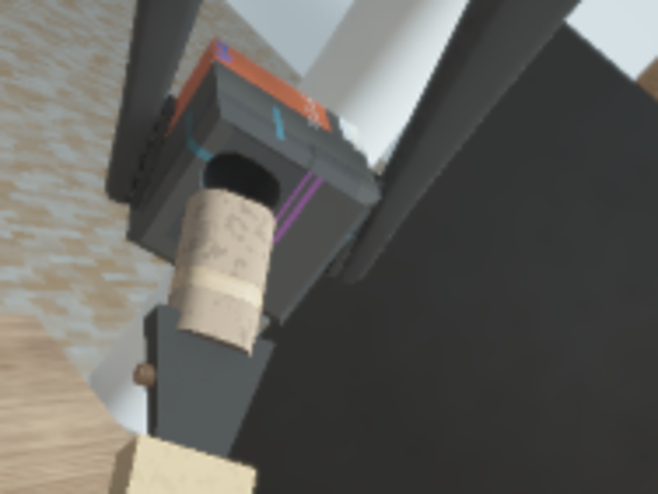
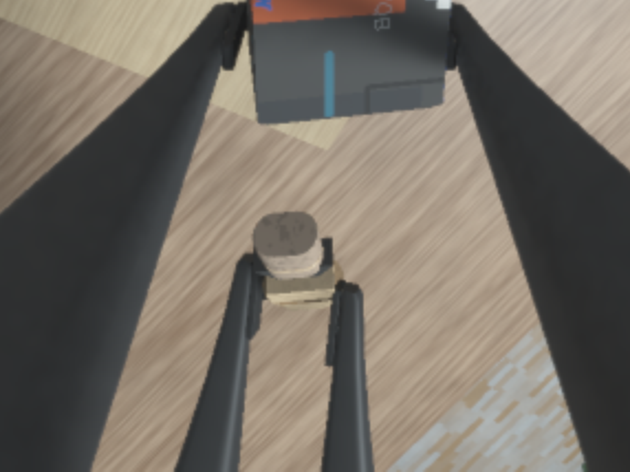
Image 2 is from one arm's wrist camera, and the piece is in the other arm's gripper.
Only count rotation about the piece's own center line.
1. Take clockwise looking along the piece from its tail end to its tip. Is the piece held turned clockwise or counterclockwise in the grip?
Clockwise
